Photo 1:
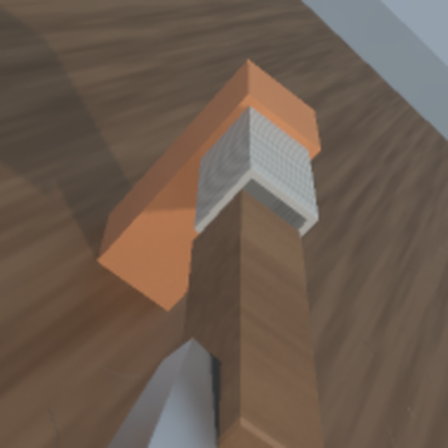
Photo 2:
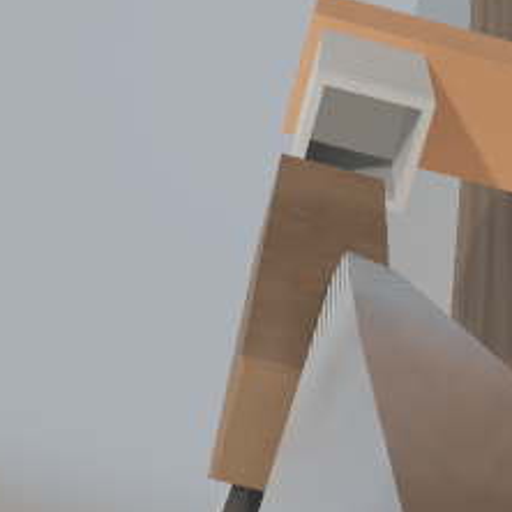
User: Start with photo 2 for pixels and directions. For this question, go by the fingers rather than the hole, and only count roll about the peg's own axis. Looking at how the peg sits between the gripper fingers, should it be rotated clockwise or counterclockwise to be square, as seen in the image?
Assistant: Clockwise

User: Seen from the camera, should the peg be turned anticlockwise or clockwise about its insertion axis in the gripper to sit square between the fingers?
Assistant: Clockwise

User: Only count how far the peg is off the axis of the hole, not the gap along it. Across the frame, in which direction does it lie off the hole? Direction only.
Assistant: left

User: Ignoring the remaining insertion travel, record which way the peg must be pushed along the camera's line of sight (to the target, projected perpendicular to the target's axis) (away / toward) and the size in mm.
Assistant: Toward, 4 mm

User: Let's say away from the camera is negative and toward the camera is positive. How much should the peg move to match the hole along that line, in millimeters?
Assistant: +4 mm

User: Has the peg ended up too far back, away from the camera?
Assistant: Yes
